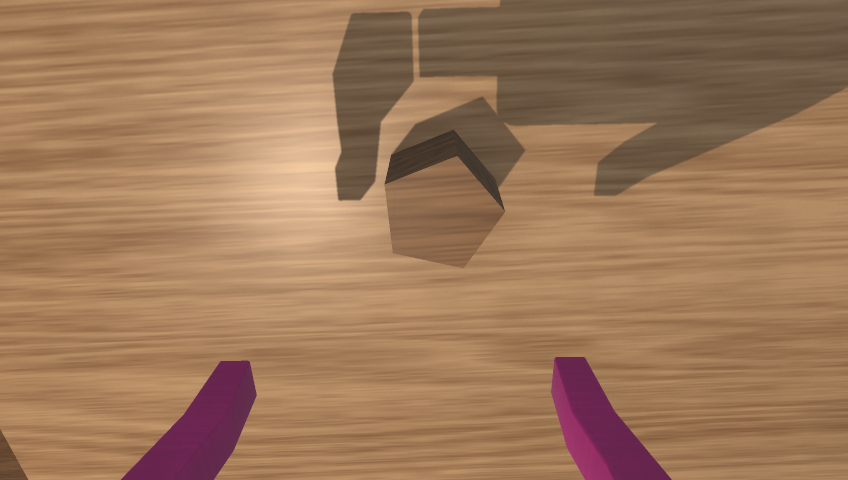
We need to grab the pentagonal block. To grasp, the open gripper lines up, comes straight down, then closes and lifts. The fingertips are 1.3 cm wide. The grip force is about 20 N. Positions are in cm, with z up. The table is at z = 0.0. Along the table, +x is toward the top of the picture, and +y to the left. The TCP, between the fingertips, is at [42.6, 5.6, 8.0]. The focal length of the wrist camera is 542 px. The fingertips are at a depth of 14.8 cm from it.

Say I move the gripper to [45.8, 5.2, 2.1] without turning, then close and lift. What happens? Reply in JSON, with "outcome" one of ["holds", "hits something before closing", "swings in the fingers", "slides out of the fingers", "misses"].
{"outcome": "holds"}
